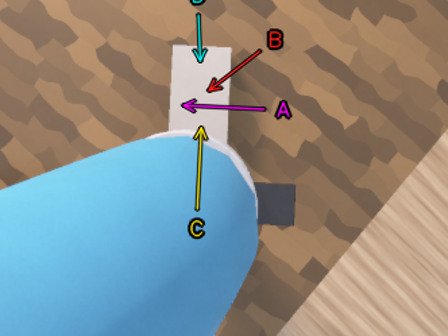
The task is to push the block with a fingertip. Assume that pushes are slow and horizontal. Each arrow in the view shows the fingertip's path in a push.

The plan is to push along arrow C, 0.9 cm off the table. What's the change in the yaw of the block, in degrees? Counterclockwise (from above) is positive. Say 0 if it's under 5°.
0
